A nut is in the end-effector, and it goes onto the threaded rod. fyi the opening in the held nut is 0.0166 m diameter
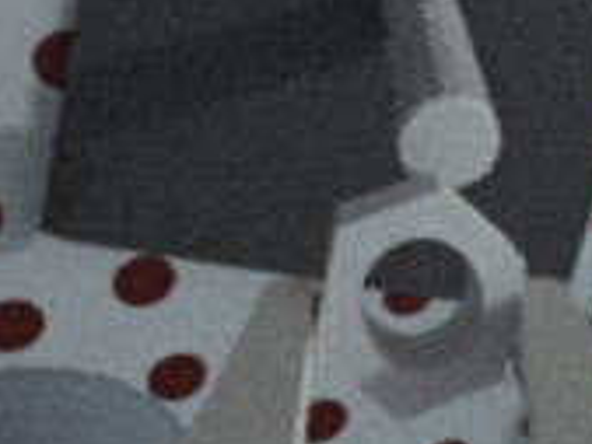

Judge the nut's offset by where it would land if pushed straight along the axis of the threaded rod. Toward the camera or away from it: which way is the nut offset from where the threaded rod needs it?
Away
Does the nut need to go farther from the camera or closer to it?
Closer to the camera, by 15.9 mm.
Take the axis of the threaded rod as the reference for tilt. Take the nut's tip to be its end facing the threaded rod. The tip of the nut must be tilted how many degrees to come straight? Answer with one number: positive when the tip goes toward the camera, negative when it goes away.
+21°
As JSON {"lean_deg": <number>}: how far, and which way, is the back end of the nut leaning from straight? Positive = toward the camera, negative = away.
{"lean_deg": 21}
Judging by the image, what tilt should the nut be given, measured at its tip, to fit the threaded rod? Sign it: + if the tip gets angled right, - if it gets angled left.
4°
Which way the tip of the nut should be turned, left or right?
It should be turned to the right.
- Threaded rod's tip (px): [448, 144]
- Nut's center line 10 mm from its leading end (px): [418, 295]
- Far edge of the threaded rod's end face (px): [454, 186]
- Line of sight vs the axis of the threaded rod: 31°
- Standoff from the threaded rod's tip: 6.5 mm
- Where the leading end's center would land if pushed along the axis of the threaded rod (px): [408, 245]
